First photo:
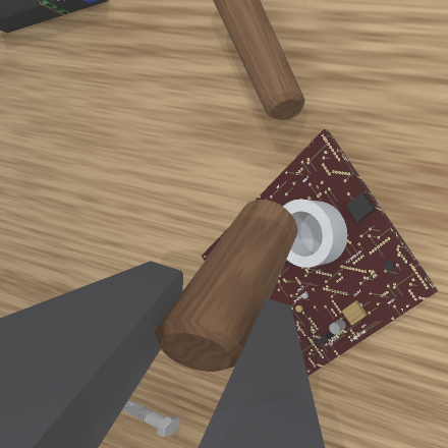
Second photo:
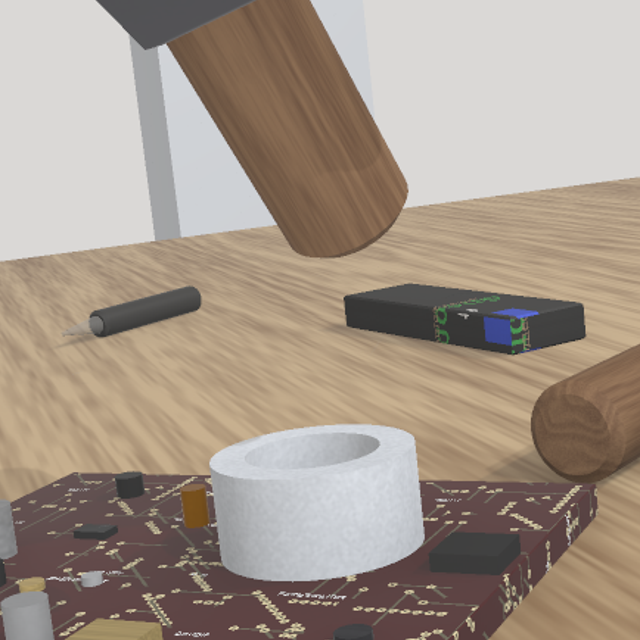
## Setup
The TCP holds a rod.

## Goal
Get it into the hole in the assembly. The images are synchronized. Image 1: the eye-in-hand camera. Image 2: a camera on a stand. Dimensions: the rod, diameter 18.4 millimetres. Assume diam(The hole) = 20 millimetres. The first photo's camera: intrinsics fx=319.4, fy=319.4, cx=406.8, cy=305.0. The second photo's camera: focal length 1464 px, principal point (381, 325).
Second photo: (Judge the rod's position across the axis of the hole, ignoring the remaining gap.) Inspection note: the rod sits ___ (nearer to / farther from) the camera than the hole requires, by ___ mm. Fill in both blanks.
Nearer to, 6.3 mm
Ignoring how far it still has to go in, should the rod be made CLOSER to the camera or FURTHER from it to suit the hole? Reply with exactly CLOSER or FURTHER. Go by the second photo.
FURTHER
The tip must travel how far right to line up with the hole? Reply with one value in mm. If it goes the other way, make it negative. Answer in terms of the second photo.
-9.3
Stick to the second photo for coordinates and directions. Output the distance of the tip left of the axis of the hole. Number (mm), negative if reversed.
-9.3
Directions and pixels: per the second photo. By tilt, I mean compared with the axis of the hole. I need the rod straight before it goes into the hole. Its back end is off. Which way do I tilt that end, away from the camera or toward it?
Away from the camera.
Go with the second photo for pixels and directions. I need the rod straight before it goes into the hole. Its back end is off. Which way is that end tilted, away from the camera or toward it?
Toward the camera.
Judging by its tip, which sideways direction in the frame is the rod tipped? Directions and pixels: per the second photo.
Right
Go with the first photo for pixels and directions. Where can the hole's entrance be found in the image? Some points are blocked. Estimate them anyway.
(302, 234)
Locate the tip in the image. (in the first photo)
(271, 221)
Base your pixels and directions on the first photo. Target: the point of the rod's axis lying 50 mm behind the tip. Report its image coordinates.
(207, 334)
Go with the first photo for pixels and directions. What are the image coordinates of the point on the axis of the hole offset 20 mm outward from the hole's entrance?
(273, 235)
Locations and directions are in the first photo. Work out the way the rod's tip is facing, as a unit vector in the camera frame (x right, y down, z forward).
[0.00, -0.71, 0.70]
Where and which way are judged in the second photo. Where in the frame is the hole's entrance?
(312, 450)
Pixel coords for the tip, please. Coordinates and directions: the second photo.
(353, 222)
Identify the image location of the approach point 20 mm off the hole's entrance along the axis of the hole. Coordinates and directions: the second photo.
(297, 316)
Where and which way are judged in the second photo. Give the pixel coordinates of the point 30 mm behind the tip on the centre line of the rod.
(253, 47)
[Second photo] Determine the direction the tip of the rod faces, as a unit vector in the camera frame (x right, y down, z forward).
[0.41, 0.70, 0.58]
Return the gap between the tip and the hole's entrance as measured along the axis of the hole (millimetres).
33.2 mm
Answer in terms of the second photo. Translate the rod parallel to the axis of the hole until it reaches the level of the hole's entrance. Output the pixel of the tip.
(377, 453)
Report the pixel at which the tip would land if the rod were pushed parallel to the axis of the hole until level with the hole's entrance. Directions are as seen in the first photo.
(321, 221)
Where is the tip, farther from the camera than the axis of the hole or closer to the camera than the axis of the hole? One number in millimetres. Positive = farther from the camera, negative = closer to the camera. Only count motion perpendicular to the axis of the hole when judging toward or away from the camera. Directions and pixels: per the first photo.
-10.0
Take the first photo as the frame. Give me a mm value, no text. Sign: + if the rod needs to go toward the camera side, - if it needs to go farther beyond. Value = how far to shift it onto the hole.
-10.0
